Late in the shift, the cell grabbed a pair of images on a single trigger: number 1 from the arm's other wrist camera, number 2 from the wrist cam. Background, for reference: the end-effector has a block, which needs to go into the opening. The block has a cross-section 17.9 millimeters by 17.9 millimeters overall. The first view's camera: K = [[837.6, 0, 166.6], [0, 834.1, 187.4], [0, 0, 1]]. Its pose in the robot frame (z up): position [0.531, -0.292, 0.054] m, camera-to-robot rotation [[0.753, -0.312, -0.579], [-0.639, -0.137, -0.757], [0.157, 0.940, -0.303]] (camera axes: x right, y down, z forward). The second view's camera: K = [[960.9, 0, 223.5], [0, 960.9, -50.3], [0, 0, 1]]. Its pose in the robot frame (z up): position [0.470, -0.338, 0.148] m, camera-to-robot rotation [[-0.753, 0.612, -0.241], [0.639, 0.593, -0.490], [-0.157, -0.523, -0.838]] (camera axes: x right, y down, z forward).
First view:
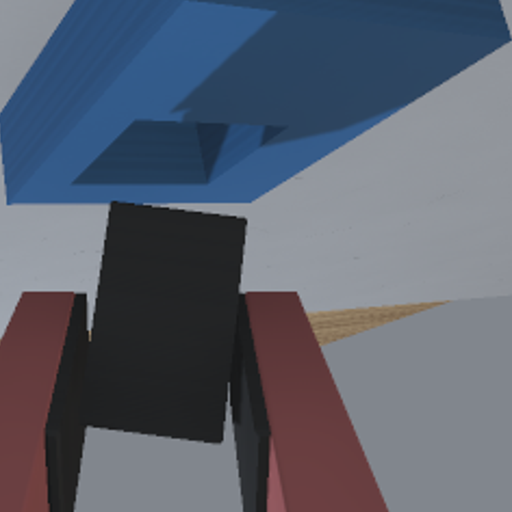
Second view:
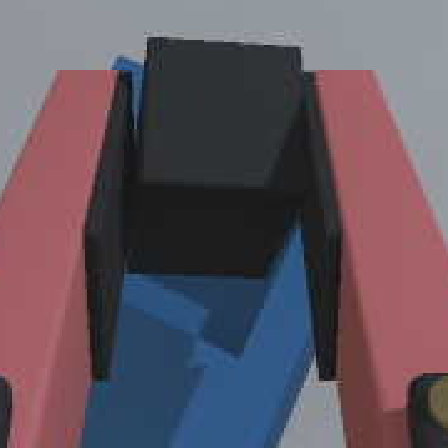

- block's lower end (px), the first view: (178, 221)
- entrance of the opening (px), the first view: (175, 156)
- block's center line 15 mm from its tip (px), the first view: (164, 328)
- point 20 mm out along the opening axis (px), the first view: (199, 294)
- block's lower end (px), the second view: (197, 209)
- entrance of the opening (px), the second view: (201, 240)
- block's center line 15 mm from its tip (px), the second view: (211, 162)
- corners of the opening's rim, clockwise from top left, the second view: (168, 137), (310, 198), (239, 359), (91, 283)
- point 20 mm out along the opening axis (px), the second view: (172, 197)
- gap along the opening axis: 9.0 mm
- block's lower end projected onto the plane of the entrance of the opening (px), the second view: (209, 228)
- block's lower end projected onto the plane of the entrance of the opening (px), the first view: (168, 161)

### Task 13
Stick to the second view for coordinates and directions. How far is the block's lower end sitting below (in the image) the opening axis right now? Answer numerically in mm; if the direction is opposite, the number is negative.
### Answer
-1.7

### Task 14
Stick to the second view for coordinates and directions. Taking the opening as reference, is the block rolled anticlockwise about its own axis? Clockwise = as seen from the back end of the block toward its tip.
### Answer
yes

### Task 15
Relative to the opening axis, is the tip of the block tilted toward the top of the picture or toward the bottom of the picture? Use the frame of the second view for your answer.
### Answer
down

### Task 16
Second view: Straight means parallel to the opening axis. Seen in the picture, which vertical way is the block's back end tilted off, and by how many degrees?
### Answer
Up, 5°

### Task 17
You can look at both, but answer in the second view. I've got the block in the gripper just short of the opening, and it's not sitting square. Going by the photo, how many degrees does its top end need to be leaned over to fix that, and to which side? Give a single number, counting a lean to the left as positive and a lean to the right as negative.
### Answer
16°

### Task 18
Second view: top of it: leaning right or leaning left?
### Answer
right

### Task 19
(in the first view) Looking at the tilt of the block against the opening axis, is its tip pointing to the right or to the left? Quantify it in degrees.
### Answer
17° right

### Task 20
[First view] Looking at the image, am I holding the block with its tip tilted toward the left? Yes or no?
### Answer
No
